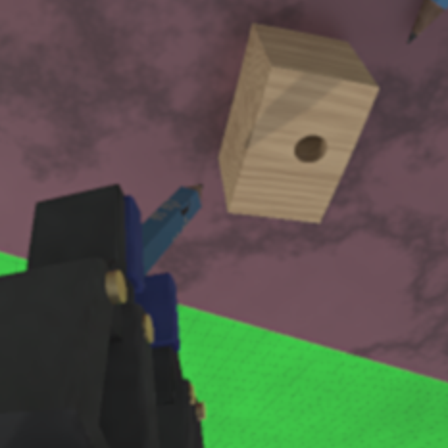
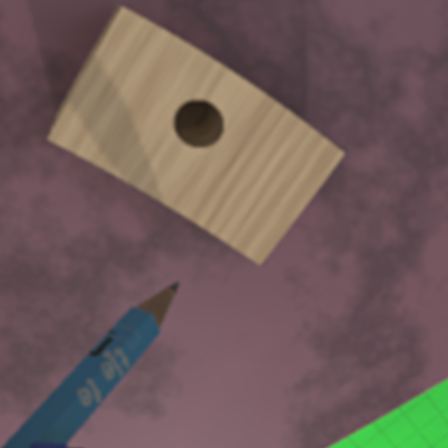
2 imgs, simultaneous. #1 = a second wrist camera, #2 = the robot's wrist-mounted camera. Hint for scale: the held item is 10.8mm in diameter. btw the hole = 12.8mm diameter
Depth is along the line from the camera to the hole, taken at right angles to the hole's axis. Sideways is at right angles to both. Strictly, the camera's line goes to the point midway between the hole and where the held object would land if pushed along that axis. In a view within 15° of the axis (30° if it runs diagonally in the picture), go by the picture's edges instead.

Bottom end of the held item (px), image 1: x=201, y=185
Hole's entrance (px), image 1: x=310, y=149
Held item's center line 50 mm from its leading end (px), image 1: x=158, y=231
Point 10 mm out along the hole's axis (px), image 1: x=317, y=166
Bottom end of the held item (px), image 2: x=177, y=283
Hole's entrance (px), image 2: x=198, y=124
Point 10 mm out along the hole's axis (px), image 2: x=204, y=132
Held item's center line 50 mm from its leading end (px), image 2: x=77, y=397
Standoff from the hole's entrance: 7.2 mm
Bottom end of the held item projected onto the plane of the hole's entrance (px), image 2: x=175, y=272
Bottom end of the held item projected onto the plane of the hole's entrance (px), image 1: x=199, y=172

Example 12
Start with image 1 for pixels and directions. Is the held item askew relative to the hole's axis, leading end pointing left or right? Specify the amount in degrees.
Right, 11 degrees

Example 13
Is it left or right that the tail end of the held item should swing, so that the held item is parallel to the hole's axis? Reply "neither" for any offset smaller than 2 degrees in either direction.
Right

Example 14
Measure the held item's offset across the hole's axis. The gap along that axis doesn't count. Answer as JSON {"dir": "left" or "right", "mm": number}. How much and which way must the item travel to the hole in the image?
{"dir": "right", "mm": 41.6}

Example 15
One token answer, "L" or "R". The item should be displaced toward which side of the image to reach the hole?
R

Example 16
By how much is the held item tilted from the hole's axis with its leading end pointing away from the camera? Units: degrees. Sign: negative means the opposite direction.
29
